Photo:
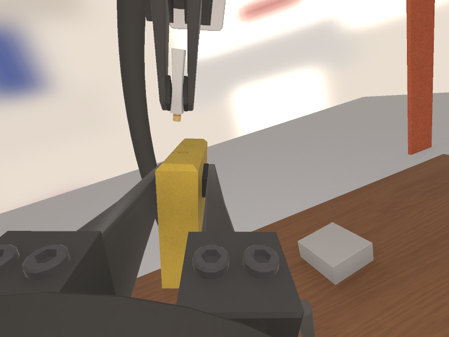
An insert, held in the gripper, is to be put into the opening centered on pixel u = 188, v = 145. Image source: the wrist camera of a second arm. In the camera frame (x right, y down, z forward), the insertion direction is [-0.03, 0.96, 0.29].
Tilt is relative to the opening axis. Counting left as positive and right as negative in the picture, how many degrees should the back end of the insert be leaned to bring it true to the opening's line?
3°
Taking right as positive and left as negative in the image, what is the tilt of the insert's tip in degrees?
-3°
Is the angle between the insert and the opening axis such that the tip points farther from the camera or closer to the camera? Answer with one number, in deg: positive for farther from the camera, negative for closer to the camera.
9
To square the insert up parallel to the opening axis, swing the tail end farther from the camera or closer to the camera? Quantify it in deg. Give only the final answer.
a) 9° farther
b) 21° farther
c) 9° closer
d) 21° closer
a
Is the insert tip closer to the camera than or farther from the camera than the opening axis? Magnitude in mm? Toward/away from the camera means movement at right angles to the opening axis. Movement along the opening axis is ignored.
Can't tell exactly from this view: probably between 15.0 mm farther and 26.0 mm farther. A closer look or another angle would help.
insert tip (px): (176, 120)
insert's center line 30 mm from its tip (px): (178, 61)
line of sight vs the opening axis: 79°
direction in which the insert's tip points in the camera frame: [-0.11, 0.90, 0.41]
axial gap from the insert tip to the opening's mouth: 10.5 mm
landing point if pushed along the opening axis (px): (177, 139)
